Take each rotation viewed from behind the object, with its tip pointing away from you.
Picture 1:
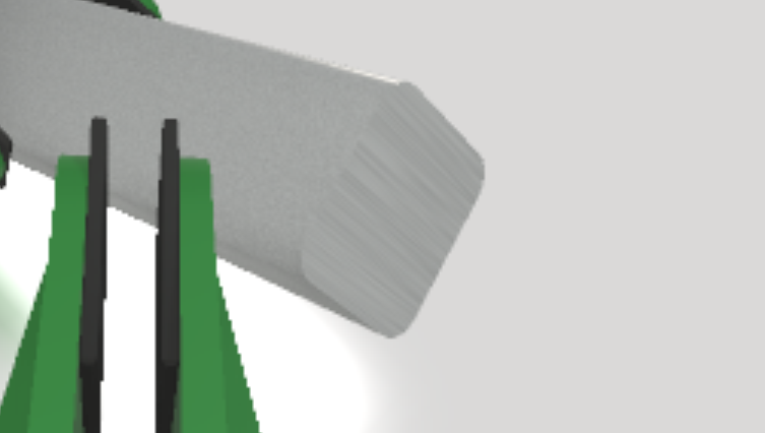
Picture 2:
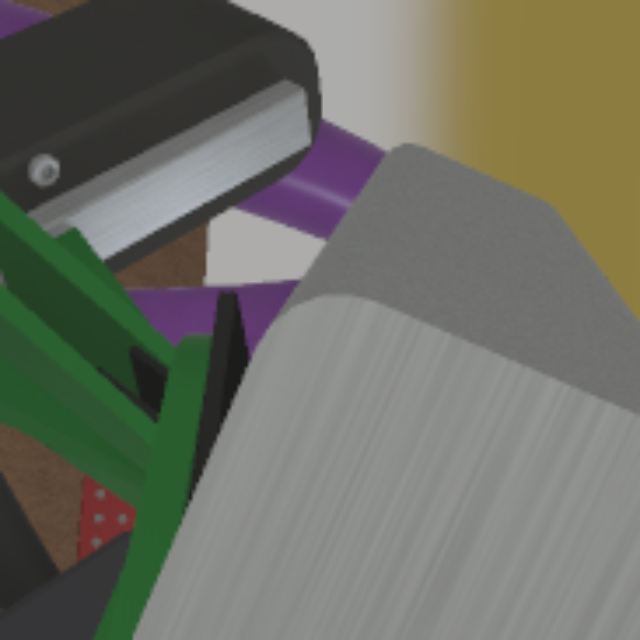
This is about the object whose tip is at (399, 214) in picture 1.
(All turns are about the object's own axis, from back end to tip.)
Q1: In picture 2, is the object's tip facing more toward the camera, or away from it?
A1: Away
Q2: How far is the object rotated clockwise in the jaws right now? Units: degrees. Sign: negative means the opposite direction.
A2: 22
